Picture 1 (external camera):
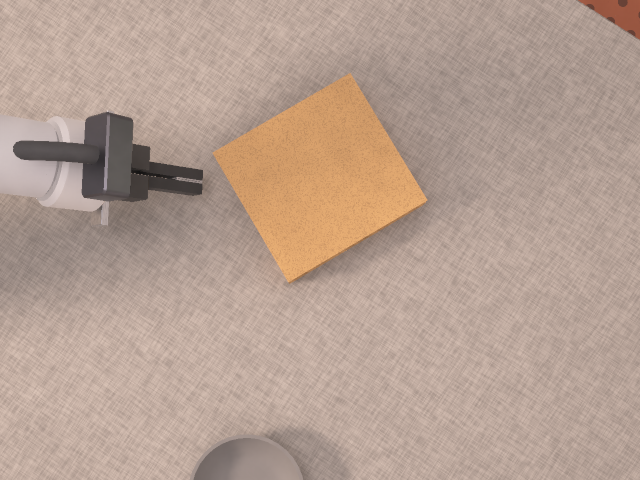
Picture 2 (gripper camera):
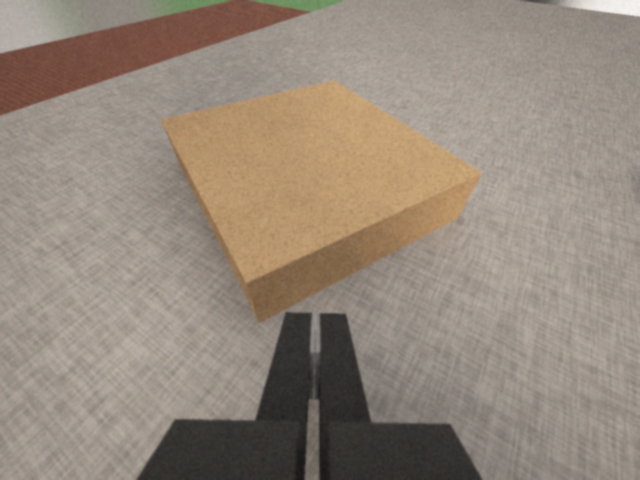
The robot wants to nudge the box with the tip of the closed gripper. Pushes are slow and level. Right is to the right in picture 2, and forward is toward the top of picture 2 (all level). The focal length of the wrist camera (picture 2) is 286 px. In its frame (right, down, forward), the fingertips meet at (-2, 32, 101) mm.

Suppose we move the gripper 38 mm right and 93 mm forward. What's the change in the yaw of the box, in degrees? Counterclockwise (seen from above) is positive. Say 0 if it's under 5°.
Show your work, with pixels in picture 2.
The push goes from (315, 331) to (384, 173).
In picture 2, it goes mostly up.
The center of mass is at (307, 168). Projected to the push's height, it's at (307, 160).
The push's line passes right of the center of mass.
Pushing up, right of the center of mass, turns it counterclockwise.
Answer: 20

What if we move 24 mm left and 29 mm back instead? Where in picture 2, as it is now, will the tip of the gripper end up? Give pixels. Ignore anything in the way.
(229, 427)

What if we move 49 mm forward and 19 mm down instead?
(316, 254)
